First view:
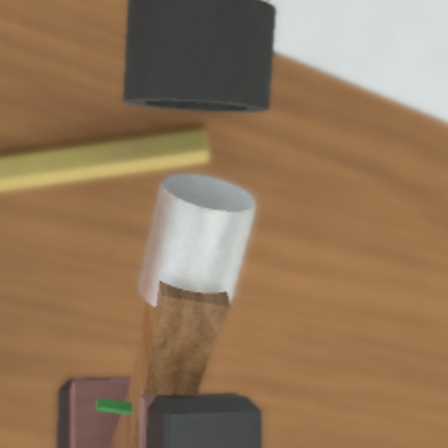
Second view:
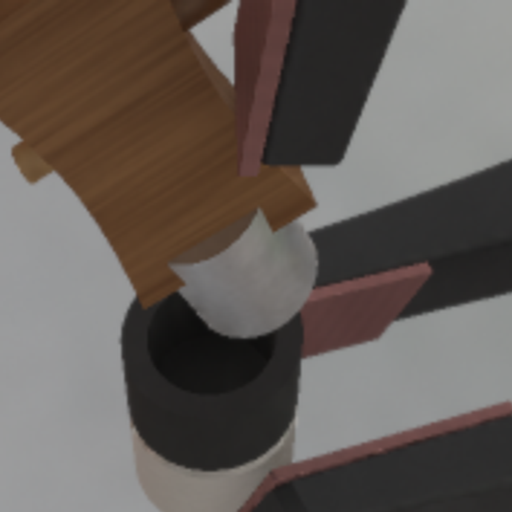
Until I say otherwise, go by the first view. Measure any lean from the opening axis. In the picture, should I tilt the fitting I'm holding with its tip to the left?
Yes

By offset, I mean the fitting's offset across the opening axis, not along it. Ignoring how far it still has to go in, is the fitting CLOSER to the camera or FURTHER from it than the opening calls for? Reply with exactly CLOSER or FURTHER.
CLOSER

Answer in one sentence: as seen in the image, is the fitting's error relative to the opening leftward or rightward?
Its error is rightward.

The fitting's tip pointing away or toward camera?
toward
